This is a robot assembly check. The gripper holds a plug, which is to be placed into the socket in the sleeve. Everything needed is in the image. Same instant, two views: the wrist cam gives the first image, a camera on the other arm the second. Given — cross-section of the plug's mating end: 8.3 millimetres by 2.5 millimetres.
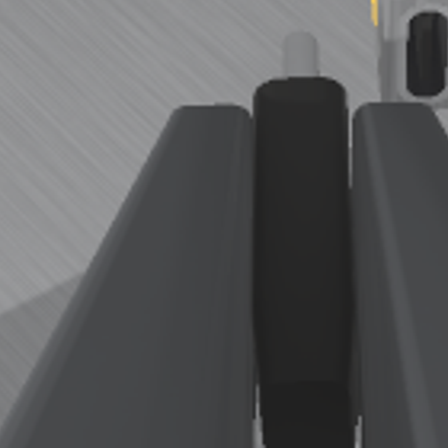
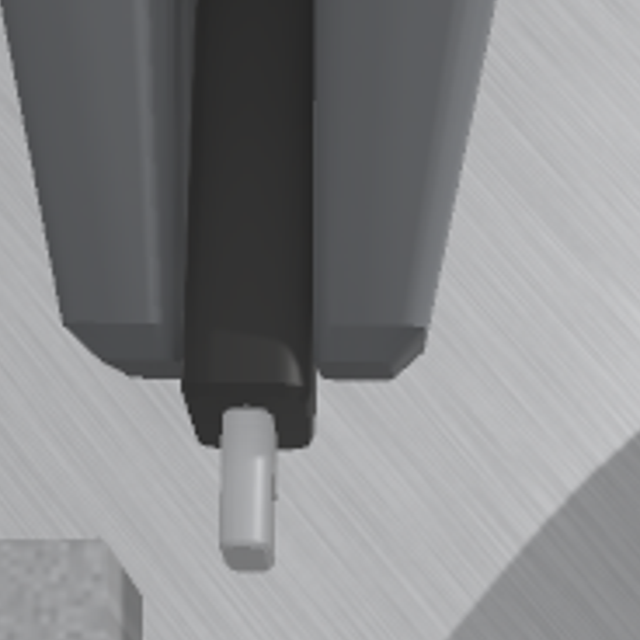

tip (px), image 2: (246, 560)
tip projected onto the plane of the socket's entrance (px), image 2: (246, 567)
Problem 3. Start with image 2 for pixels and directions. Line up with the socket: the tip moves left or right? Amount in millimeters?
9.1 mm left
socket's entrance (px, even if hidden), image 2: (63, 565)
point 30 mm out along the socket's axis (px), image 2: (80, 22)
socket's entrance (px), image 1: (427, 54)
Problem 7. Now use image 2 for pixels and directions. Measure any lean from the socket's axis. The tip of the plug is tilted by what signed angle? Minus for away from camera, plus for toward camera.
-3.6°
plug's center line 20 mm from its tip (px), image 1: (305, 275)
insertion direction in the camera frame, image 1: [-0.07, -0.71, 0.71]
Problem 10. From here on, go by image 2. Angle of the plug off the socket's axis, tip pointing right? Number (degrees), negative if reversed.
-1.0
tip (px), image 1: (301, 72)
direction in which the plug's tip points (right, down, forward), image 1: [-0.05, -0.66, 0.75]
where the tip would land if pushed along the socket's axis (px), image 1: (301, 68)
